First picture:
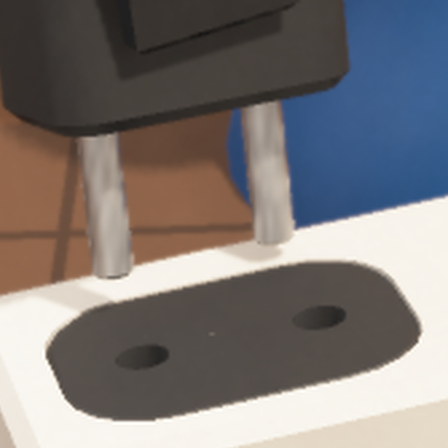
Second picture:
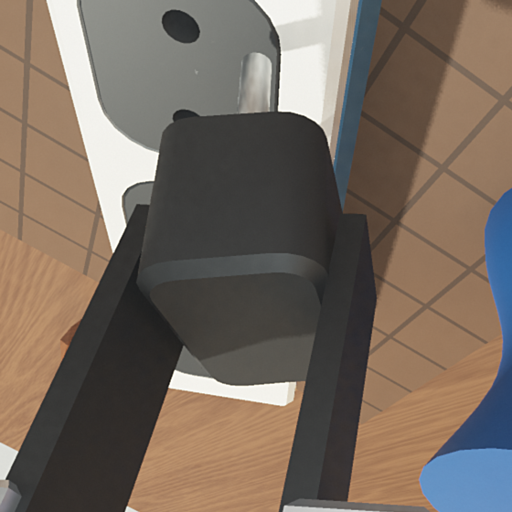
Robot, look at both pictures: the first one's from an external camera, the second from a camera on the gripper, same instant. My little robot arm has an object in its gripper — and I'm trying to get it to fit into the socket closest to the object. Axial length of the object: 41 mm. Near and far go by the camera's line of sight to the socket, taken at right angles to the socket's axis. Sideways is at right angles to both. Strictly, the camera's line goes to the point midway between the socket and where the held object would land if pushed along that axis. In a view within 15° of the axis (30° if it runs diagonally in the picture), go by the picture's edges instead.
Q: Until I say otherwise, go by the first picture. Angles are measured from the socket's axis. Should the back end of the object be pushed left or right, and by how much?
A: Left, 2.4°
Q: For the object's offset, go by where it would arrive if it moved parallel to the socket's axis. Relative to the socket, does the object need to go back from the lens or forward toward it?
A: Forward toward the lens, 14.3 mm.
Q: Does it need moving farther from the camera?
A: No.
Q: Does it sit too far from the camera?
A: Yes.
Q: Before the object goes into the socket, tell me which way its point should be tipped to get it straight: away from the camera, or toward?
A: Away
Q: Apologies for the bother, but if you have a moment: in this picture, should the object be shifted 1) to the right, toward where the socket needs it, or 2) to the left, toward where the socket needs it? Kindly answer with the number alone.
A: 1
